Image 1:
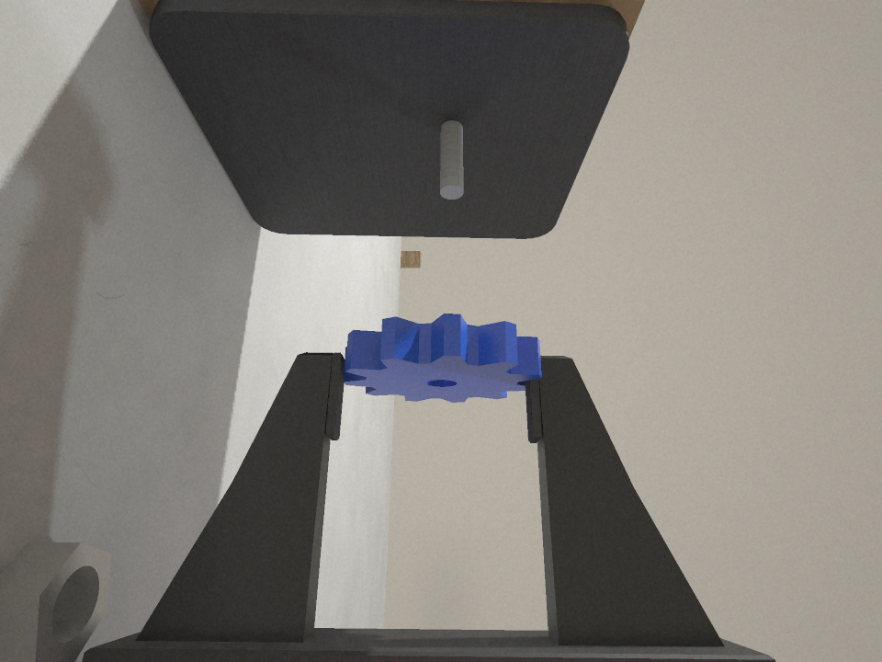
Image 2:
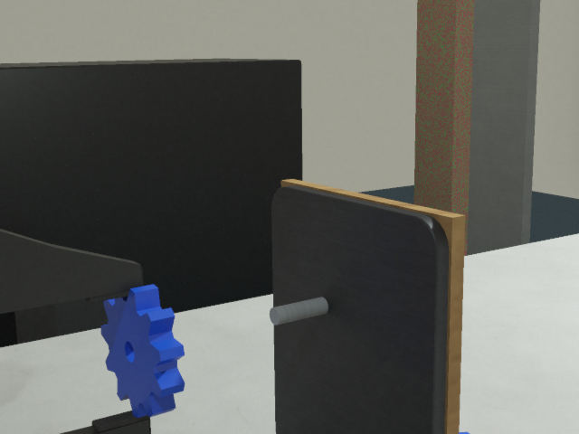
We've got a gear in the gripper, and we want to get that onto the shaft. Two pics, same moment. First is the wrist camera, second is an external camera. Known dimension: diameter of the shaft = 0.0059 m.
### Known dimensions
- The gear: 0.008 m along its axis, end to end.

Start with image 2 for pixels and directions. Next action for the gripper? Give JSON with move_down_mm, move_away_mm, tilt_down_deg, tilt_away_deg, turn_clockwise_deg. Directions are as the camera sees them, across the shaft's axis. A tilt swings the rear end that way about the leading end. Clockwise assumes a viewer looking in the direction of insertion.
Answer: {"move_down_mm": -0.7, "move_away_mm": -4.2, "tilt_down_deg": -1, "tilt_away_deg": 2, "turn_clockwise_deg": 0}
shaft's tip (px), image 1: (451, 192)
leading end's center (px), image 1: (442, 348)
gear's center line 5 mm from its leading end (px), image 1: (441, 370)
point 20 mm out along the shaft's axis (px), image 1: (451, 263)
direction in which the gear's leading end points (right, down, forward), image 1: [0.01, -0.95, 0.33]
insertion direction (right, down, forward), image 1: [0.01, -0.94, 0.35]
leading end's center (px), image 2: (152, 346)
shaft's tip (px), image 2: (274, 316)
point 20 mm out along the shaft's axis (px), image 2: (222, 328)
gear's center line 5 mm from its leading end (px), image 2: (137, 349)
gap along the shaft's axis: 42.7 mm
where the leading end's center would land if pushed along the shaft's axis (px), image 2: (268, 319)
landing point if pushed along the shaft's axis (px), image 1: (443, 183)
